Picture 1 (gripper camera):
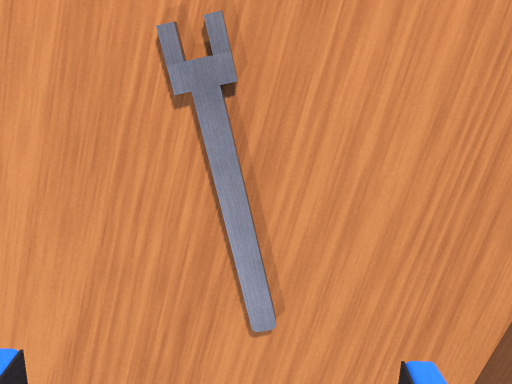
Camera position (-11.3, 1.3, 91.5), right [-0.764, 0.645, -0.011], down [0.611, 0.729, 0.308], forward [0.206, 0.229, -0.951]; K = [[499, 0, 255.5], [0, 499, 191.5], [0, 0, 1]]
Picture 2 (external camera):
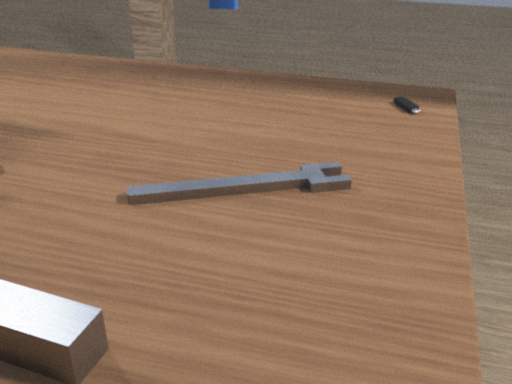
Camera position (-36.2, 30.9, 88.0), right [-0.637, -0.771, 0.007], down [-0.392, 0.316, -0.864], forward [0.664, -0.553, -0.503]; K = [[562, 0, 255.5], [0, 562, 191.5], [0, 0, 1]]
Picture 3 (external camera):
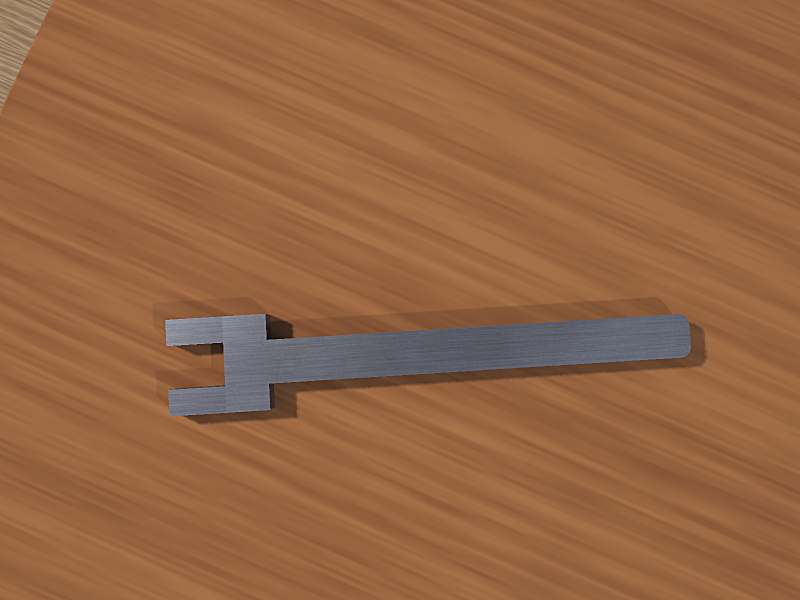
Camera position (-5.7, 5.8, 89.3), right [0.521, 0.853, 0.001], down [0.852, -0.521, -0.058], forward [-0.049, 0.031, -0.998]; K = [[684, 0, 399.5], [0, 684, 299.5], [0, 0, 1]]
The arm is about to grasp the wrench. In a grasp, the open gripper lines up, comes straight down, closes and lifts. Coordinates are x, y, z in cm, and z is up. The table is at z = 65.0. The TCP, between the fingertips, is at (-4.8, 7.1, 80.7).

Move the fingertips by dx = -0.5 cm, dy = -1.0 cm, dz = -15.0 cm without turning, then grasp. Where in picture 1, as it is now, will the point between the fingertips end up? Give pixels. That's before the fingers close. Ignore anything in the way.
(232, 177)

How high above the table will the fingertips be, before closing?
0.7 cm

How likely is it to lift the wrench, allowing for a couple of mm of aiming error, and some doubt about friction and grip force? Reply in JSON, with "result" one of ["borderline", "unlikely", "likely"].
{"result": "borderline"}
